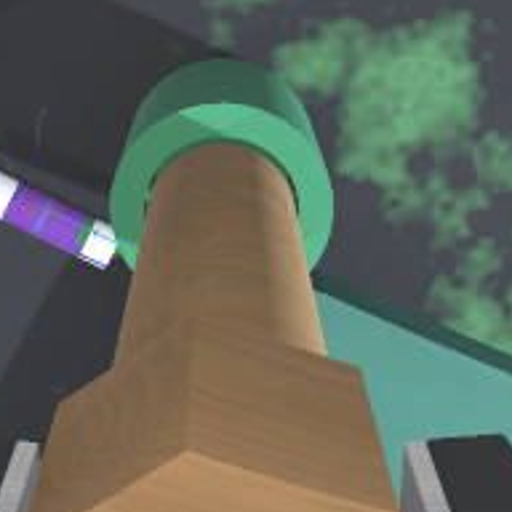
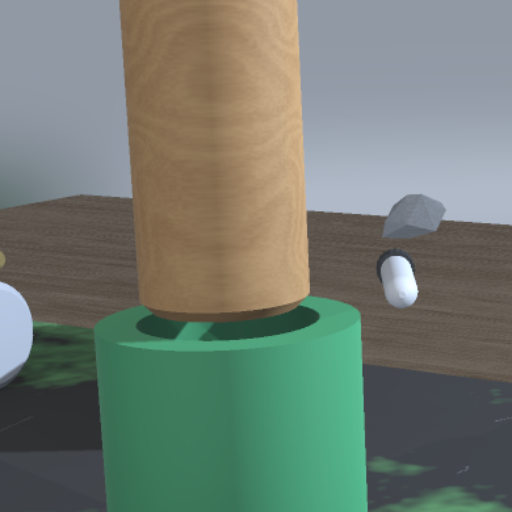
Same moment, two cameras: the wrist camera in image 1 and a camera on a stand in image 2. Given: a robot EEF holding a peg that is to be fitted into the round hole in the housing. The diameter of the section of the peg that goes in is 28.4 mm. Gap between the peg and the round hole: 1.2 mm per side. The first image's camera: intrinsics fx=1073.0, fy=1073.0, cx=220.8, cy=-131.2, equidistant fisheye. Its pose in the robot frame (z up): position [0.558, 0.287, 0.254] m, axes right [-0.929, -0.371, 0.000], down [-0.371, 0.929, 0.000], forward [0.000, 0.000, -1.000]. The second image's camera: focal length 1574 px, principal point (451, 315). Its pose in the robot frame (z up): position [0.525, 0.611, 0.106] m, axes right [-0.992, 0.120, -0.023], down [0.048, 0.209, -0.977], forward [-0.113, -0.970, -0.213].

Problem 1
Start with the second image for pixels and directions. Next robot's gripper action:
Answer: It's lined up and straight, so push it straight in.
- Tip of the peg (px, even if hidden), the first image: (221, 210)
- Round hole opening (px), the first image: (221, 211)
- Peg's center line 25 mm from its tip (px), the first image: (221, 254)
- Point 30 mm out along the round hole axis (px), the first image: (221, 265)
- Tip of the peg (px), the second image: (225, 306)
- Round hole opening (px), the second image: (228, 320)
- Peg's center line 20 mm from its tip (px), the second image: (219, 188)
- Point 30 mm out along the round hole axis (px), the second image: (218, 141)
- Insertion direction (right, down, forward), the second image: [0.02, 0.98, 0.21]
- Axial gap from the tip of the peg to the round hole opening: 2.1 mm
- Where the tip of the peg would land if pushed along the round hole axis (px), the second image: (226, 319)
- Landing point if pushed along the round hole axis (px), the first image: (221, 207)
